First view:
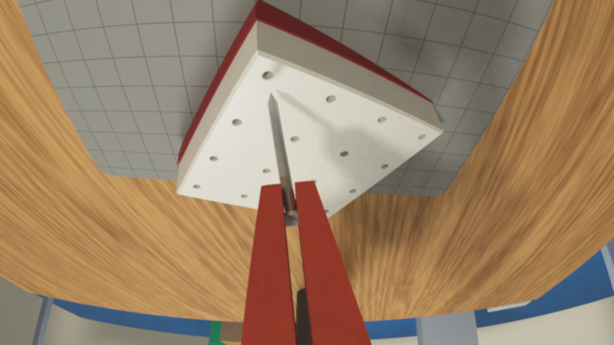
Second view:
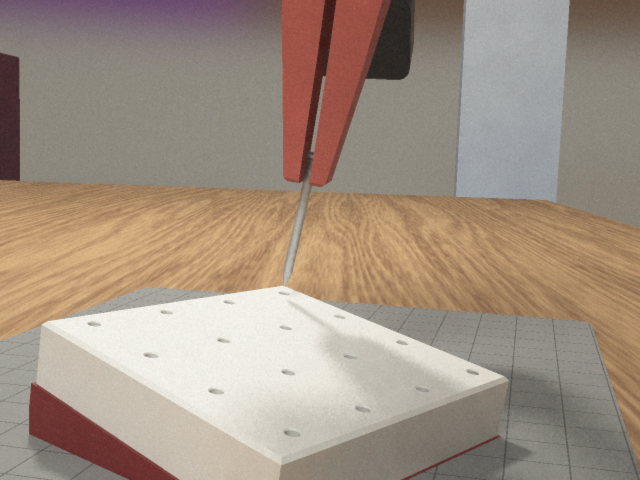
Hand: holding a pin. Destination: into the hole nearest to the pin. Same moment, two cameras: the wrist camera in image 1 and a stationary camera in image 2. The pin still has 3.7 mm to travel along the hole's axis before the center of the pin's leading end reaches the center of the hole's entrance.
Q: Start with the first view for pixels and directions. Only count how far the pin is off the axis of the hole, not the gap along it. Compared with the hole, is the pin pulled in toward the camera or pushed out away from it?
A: Pushed out
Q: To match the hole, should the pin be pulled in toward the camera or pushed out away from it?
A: Pulled in
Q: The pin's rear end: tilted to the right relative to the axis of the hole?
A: Yes
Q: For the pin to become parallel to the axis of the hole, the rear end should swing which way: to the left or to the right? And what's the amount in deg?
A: Left, 4 degrees
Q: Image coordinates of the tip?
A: (270, 93)
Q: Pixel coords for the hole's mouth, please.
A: (268, 75)
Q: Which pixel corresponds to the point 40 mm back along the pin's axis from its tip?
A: (289, 200)
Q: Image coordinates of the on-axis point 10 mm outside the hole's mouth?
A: (269, 97)
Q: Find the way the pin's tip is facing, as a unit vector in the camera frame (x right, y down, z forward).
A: [-0.18, -0.83, 0.53]
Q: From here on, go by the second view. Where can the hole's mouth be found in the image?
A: (284, 293)
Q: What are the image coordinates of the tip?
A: (284, 286)
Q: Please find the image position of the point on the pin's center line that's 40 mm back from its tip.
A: (310, 171)
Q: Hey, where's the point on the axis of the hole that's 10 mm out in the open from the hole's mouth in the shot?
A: (288, 265)
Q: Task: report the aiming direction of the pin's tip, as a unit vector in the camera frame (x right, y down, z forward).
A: [-0.22, 0.95, 0.23]
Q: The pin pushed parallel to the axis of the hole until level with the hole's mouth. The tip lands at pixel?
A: (282, 296)
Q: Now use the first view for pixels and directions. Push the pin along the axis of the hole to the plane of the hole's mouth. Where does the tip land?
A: (270, 85)
